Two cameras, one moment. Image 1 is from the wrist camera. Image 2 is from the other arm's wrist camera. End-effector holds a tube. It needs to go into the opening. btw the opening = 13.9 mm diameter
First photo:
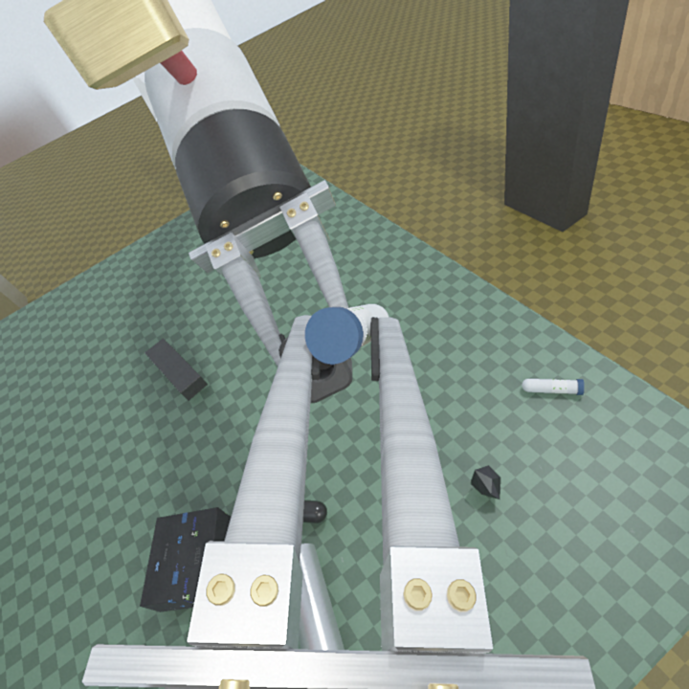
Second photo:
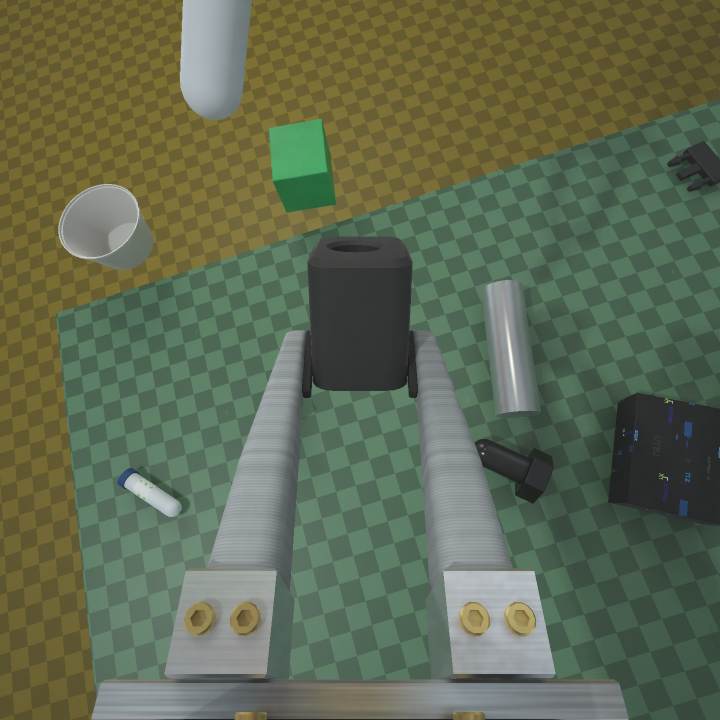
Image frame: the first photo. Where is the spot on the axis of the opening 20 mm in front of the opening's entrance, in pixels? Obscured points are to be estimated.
(316,375)

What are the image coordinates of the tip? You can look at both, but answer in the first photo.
(375,320)

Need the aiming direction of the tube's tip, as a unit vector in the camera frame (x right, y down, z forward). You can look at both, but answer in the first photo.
[0.29, -0.13, 0.95]

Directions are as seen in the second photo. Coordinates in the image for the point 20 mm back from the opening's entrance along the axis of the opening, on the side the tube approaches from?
(354,168)

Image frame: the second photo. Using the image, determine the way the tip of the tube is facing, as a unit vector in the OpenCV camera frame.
[-0.25, 0.81, 0.54]

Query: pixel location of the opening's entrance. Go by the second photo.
(355,245)

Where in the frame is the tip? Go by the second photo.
(209,118)

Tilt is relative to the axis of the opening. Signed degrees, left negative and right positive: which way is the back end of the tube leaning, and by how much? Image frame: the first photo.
-16.6°

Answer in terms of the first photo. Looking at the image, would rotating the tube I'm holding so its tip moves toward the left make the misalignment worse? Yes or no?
No

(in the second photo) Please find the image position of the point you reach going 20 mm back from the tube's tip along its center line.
(217,12)

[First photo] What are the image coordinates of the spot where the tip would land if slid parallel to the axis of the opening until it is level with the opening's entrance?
(371,313)

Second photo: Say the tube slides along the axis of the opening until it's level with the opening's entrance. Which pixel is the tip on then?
(226,254)

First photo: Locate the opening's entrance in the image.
(319,365)

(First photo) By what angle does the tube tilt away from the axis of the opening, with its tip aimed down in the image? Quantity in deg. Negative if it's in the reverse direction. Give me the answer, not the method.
0.7

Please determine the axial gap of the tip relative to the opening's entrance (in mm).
31.0 mm

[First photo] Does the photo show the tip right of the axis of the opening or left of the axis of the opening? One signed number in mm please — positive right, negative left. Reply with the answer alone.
24.5

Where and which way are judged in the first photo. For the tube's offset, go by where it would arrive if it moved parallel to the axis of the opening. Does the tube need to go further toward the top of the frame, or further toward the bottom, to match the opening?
Further toward the bottom
